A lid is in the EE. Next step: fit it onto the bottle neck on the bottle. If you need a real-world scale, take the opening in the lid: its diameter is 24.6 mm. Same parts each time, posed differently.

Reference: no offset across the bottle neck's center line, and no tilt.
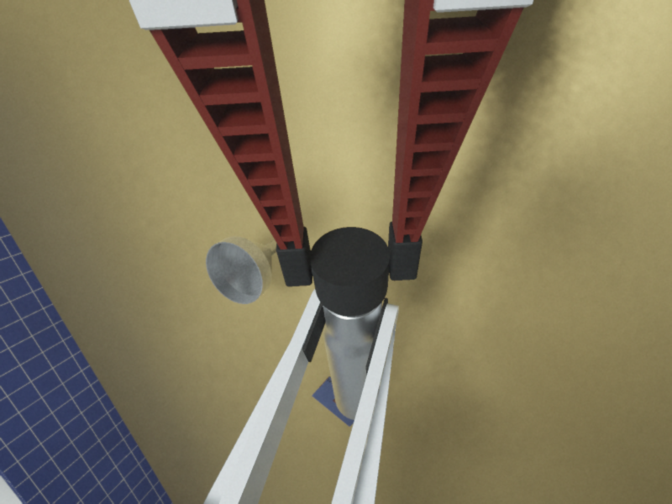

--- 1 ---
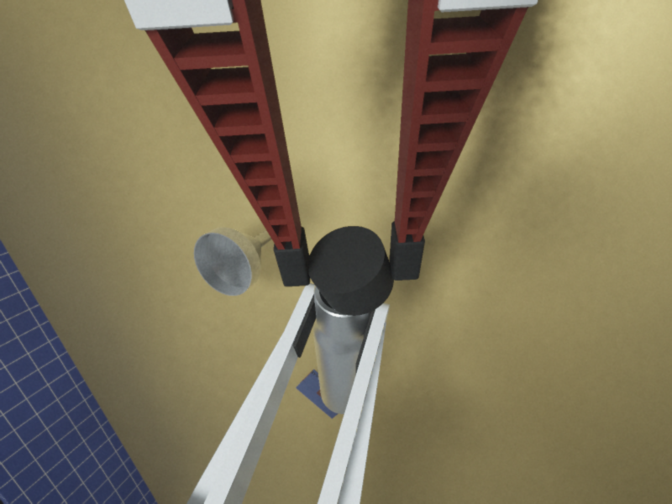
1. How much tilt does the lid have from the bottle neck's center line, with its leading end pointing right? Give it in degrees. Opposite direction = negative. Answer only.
17
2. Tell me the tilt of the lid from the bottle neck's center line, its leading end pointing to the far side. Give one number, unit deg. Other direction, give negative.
7
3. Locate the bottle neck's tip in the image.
(344, 289)
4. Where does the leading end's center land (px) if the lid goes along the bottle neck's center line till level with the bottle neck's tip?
(357, 290)
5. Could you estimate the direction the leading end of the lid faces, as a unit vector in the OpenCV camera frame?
[0.28, 0.56, 0.78]

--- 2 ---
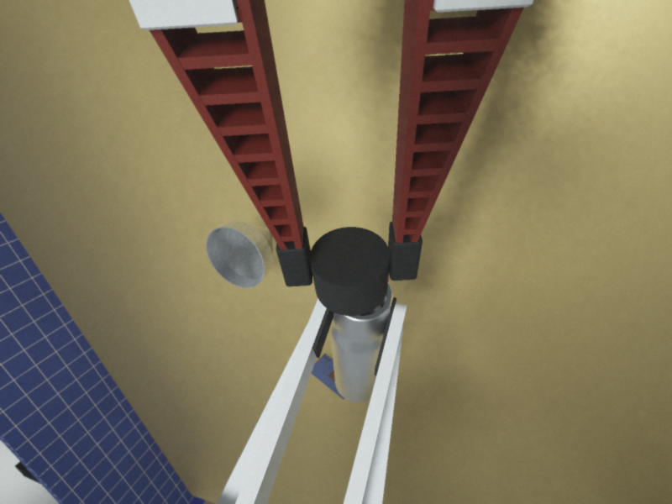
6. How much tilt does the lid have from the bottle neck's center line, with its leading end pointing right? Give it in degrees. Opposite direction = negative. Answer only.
3
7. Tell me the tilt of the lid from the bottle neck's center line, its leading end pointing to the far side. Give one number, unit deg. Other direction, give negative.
-5
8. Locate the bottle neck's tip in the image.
(362, 293)
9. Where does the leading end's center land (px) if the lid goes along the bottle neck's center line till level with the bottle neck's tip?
(351, 292)
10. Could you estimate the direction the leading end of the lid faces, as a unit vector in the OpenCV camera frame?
[0.04, 0.68, 0.73]

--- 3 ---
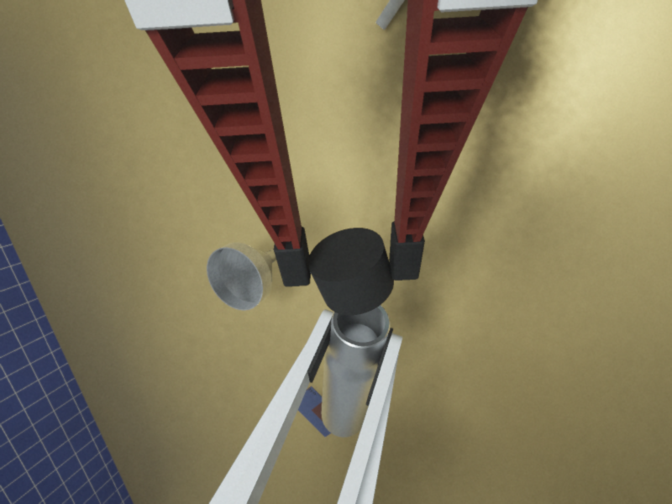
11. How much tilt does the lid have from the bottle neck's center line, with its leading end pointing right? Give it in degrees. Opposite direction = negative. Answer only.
21
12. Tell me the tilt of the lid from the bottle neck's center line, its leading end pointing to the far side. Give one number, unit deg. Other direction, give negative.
-4
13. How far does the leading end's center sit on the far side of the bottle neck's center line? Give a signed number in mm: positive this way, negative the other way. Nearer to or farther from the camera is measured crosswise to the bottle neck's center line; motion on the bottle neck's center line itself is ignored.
3.8
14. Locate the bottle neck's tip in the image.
(361, 320)
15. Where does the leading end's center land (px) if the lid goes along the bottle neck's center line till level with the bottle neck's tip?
(354, 311)
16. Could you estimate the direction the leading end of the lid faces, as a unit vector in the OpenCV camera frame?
[0.28, 0.74, 0.61]

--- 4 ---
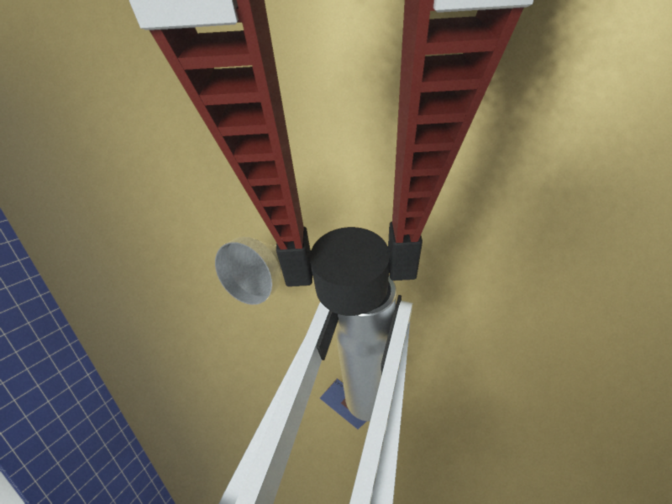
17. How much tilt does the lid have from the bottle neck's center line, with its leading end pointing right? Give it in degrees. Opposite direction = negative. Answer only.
0
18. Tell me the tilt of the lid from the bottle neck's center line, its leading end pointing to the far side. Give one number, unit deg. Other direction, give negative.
0
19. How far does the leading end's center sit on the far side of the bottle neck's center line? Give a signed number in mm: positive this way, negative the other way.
-0.4
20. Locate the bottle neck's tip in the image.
(365, 289)
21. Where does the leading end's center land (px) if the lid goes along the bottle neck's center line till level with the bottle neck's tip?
(352, 290)
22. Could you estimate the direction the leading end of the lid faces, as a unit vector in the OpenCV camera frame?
[0.05, 0.69, 0.72]

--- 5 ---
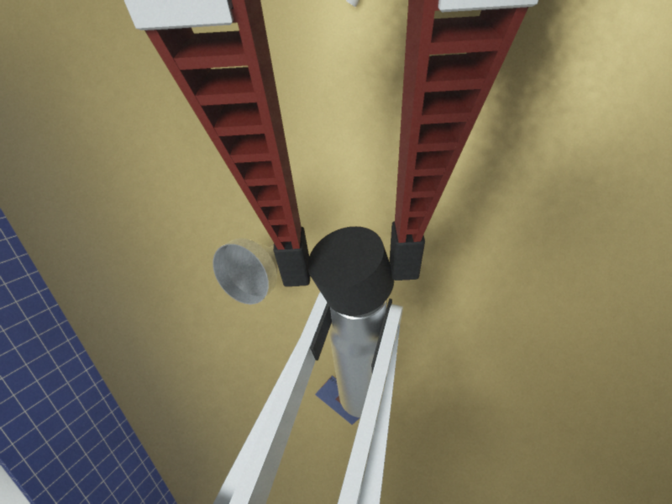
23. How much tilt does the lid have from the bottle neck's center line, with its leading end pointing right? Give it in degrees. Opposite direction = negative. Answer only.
15
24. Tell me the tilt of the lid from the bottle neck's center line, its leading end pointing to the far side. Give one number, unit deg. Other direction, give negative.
1
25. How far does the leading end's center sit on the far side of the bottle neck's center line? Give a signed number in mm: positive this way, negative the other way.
-2.9
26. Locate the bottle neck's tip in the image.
(357, 293)
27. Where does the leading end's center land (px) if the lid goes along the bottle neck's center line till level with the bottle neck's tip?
(359, 299)
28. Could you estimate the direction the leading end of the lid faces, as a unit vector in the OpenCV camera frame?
[0.30, 0.64, 0.71]

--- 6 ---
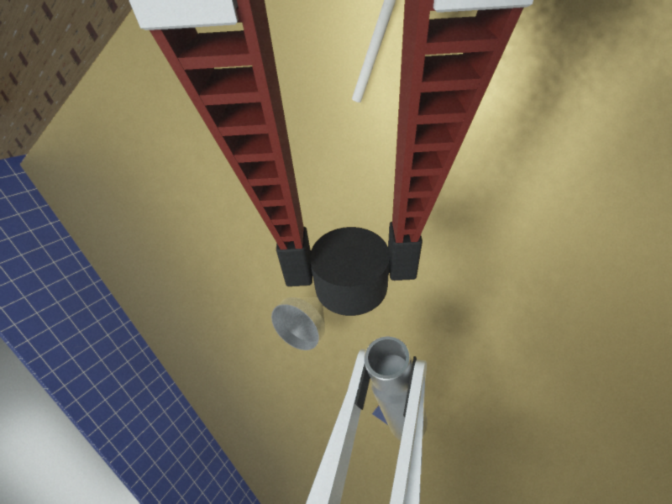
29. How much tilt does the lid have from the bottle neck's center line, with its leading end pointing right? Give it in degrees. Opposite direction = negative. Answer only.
-10
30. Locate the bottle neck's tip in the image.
(386, 356)
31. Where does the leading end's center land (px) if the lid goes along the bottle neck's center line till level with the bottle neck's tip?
(378, 359)
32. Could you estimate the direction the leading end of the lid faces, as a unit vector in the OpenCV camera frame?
[0.04, 0.68, 0.73]

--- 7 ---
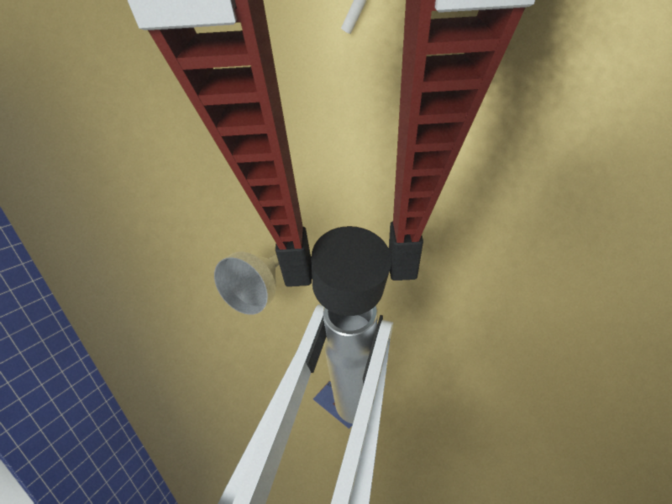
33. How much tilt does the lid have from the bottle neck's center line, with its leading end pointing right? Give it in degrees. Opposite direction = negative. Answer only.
-6
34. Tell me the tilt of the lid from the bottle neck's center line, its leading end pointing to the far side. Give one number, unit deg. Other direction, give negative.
7
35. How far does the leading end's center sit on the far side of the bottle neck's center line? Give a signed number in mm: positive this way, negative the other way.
-2.6
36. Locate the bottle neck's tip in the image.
(350, 310)
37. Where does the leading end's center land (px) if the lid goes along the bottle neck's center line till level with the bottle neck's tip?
(350, 315)
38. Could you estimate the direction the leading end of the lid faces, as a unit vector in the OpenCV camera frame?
[-0.06, 0.59, 0.80]
